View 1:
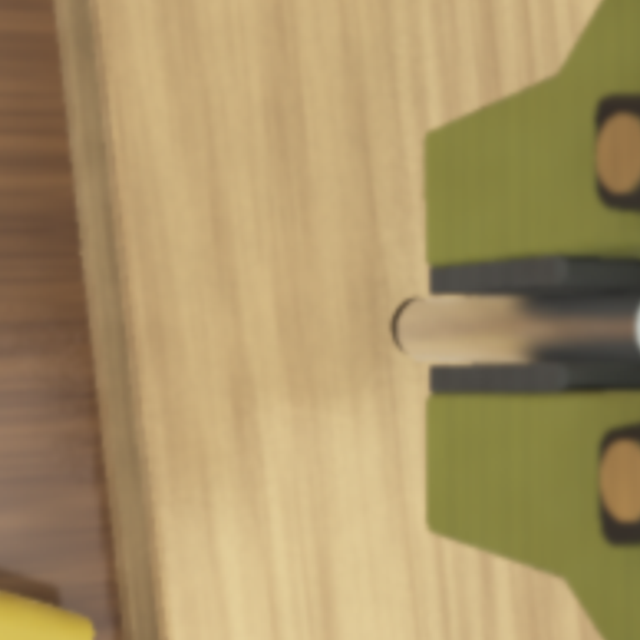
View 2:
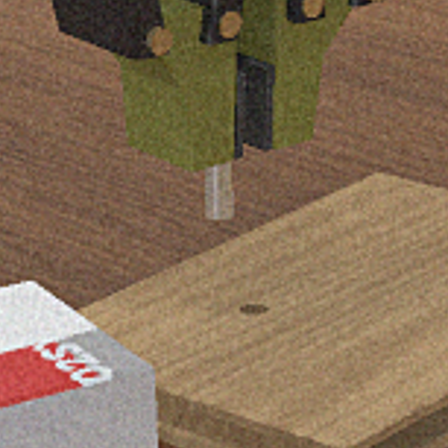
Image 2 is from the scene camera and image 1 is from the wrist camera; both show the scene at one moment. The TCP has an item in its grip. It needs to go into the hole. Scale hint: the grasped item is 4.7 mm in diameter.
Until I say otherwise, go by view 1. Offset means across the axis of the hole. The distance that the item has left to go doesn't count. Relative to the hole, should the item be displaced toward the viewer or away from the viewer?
Away from the viewer
